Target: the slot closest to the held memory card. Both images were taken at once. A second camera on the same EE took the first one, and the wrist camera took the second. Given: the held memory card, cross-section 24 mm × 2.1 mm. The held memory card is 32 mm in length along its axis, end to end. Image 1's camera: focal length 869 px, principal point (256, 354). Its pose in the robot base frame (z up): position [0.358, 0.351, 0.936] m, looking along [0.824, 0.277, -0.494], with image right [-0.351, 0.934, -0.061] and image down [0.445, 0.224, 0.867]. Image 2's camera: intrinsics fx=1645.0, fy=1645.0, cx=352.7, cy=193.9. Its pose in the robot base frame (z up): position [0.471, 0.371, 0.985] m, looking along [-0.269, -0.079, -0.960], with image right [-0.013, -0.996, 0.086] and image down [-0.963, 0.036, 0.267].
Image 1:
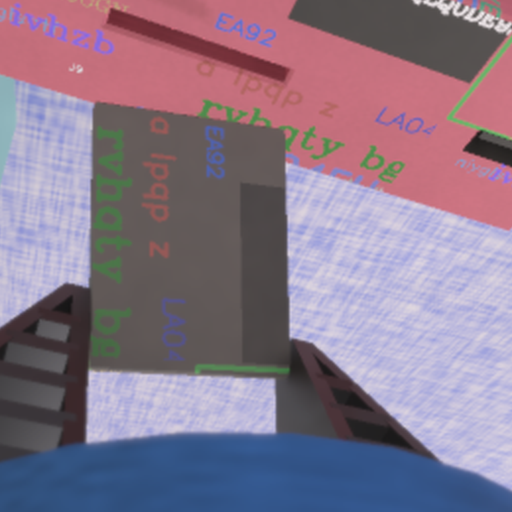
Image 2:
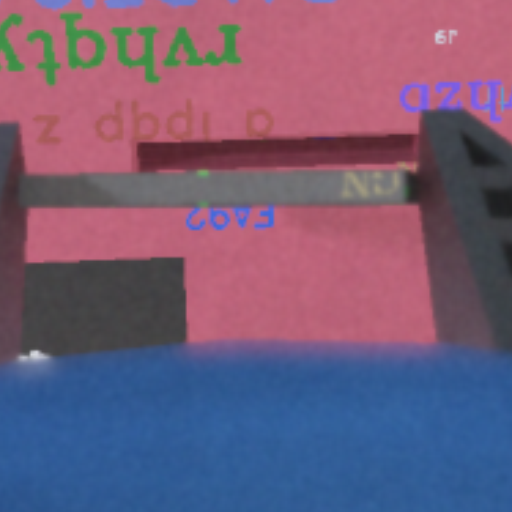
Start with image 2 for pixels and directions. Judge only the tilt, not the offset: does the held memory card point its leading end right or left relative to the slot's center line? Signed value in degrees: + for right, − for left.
+10.8

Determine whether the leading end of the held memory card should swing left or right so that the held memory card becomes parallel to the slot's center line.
left

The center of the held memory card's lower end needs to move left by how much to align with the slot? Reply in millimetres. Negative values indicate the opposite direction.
-0.1

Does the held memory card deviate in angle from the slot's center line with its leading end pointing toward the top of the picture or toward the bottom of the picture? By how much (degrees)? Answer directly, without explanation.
16.0° down

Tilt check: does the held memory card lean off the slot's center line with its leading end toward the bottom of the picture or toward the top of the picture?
down

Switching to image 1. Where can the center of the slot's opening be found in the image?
(200, 49)

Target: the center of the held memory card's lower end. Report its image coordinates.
(191, 118)

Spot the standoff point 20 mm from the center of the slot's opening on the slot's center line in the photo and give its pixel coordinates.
(184, 165)

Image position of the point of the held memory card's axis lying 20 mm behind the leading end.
(191, 275)

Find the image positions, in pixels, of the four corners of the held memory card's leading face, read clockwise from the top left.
(95, 100), (284, 128), (278, 135), (92, 108)

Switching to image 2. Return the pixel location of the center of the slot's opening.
(279, 154)

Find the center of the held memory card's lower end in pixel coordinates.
(285, 193)

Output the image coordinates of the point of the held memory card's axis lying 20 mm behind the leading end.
(242, 191)

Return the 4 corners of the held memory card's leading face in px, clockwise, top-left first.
(137, 182), (436, 178), (436, 205), (137, 208)

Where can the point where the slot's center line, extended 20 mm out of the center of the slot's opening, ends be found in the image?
(291, 219)

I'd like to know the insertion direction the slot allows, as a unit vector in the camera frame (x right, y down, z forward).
[-0.09, -0.27, 0.96]

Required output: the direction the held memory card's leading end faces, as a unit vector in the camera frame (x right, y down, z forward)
[0.11, 0.01, 0.99]

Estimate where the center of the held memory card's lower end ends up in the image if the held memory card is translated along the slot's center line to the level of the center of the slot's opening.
(278, 155)

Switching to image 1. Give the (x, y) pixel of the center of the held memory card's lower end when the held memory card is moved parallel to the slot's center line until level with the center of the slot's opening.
(200, 48)

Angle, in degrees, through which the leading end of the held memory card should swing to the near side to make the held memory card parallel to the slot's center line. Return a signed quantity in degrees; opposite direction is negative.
-18.1

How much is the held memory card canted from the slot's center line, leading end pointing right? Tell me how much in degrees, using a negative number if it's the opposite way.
-7.2

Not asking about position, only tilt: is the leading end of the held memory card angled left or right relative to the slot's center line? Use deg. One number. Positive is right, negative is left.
-7.2
